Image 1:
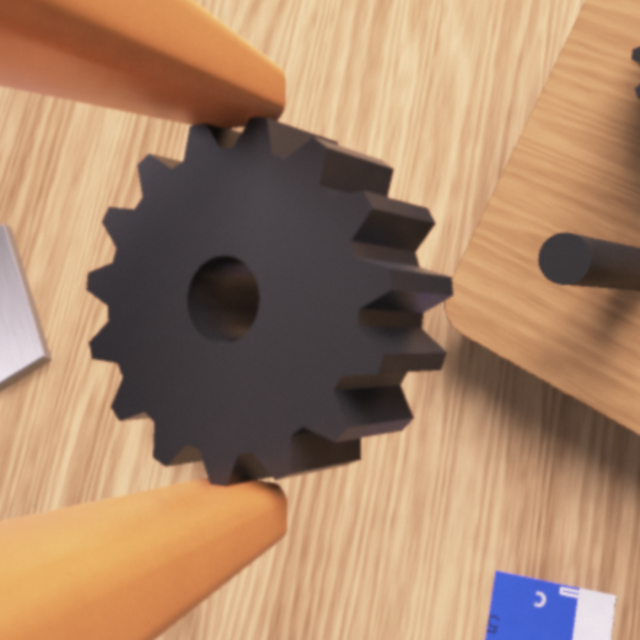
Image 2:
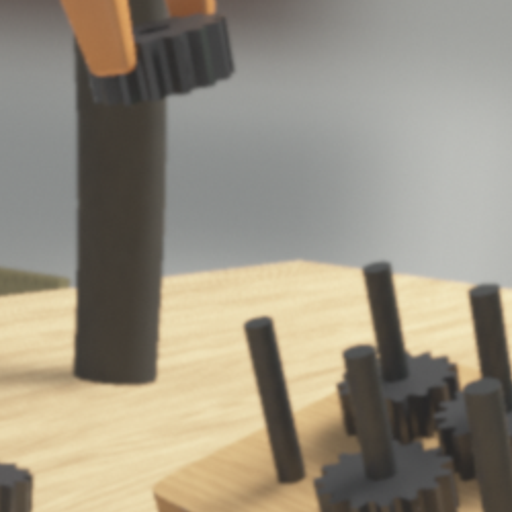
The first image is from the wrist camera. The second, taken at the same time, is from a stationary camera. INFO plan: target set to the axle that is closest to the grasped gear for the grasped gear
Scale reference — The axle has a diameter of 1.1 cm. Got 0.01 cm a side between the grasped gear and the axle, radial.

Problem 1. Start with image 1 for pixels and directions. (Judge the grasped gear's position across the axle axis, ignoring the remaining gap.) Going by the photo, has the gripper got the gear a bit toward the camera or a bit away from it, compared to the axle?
A bit away from the camera, 8.3 mm.
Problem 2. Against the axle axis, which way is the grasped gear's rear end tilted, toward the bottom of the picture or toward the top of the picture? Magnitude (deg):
Up, 1 degree
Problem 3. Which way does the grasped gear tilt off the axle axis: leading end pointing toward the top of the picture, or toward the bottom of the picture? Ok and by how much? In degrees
Down, 1 degree
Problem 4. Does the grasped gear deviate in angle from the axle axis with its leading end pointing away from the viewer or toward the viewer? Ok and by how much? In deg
Away, 1 degree
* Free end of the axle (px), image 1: (564, 258)
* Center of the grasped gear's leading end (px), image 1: (296, 304)
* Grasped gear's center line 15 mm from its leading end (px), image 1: (236, 300)
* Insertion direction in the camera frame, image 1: [0.58, 0.03, 0.81]
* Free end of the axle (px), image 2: (257, 321)
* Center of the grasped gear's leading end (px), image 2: (164, 86)
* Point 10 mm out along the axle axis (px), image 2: (252, 295)
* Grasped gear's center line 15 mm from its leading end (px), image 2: (155, 39)
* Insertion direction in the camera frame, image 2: [0.23, 0.89, 0.40]
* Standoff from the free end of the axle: 88.2 mm
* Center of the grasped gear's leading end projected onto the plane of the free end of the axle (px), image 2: (222, 334)
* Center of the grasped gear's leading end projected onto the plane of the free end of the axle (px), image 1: (520, 307)
